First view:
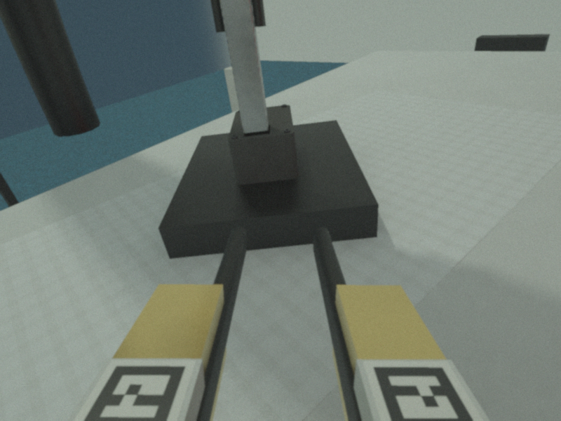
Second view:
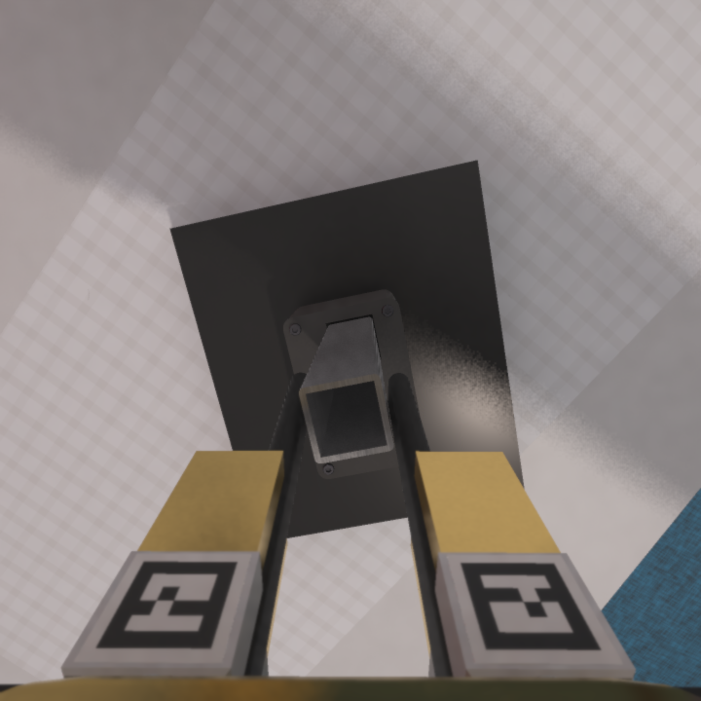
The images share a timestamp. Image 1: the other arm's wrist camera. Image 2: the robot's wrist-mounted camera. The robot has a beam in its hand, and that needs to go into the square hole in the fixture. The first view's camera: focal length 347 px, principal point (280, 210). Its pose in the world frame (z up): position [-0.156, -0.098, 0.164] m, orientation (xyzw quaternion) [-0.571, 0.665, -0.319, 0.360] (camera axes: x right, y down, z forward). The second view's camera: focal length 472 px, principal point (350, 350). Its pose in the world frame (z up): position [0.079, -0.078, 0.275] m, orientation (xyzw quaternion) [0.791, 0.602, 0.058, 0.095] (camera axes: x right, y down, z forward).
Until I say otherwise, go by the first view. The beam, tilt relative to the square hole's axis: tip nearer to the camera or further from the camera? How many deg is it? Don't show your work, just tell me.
1° further

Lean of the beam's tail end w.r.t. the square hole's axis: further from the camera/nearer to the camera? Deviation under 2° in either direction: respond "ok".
ok

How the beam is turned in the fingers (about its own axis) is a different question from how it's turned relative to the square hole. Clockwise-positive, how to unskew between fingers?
+12°

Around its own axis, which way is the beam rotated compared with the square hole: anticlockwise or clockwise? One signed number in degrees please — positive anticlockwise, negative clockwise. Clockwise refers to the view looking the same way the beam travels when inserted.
0
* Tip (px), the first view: (256, 127)
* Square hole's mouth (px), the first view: (257, 130)
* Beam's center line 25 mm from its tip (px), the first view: (251, 96)
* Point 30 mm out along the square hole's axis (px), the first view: (251, 93)
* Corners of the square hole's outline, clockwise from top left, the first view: (245, 127), (269, 124), (269, 133), (243, 136)
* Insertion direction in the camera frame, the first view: [0.11, 0.84, 0.54]
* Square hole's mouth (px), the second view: (353, 341)
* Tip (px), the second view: (354, 342)
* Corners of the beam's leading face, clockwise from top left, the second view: (327, 325), (371, 316), (380, 360), (336, 368)
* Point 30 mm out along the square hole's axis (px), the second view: (352, 357)
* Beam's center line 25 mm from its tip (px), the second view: (352, 355)
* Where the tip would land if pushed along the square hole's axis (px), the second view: (354, 341)
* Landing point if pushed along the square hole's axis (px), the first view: (256, 130)
